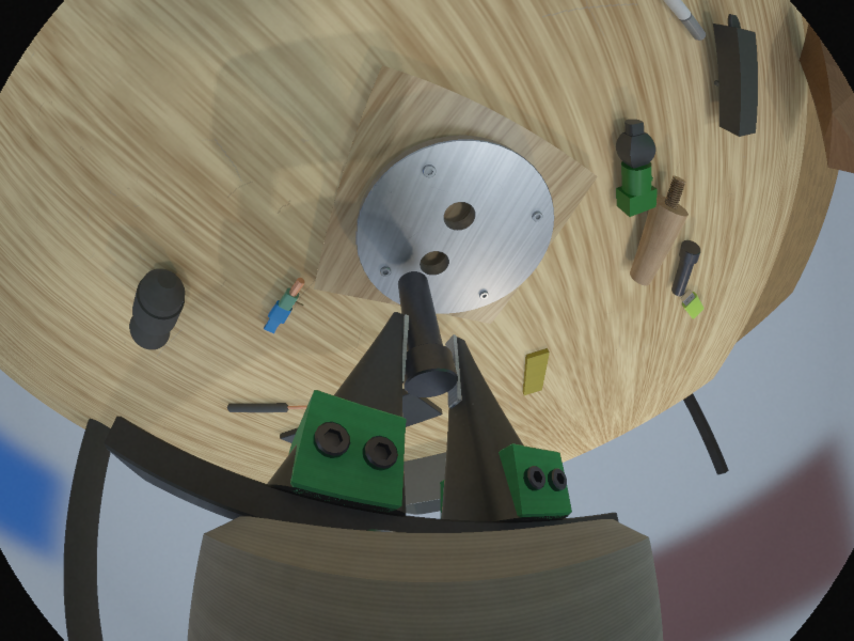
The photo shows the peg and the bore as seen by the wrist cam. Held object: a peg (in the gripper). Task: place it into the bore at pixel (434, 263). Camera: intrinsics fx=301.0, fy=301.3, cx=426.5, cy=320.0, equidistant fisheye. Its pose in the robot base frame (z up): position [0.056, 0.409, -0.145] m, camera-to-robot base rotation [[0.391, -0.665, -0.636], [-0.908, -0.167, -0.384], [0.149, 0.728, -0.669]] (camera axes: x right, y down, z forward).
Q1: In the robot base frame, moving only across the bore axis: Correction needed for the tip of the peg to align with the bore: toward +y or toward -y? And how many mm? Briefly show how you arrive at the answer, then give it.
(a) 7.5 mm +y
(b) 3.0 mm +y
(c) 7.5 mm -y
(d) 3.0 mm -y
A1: Move to the right ≈ 9.6 mm, along [0.55, -0.84, 0.00]
Move away from the viewer ≈ -1.0 mm, along [-0.84, -0.55, 0.00]
y: 9.6 × -0.84 + -1.0 × -0.55 = -7.5 mm
Final answer: c
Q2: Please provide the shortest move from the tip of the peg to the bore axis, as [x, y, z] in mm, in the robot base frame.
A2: [6.1, -7.5, 0.0]
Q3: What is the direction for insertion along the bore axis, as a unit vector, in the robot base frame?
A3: [0.00, 0.00, -1.00]
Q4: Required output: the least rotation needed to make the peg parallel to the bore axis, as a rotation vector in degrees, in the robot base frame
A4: [0, 0, 0]
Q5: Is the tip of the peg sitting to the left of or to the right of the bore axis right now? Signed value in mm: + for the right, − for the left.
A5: -9.6
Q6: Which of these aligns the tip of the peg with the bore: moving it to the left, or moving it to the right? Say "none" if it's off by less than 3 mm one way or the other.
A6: Right
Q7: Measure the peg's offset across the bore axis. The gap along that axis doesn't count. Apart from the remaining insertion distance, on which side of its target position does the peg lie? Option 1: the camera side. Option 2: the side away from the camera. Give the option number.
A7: 2
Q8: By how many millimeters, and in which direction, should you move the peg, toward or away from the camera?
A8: 1.0 mm toward the camera
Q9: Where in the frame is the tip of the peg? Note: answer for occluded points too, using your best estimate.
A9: [412, 283]
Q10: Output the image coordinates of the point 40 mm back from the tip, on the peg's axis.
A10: [429, 375]
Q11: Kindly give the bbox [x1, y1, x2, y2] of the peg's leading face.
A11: [397, 271, 427, 294]
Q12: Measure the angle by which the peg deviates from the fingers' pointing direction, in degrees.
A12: 10°
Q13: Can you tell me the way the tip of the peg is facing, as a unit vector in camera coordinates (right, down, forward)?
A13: [-0.15, -0.73, 0.67]
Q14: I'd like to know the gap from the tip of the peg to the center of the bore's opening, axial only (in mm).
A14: 7.4 mm
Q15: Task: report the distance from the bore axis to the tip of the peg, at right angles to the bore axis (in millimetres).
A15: 9.7 mm
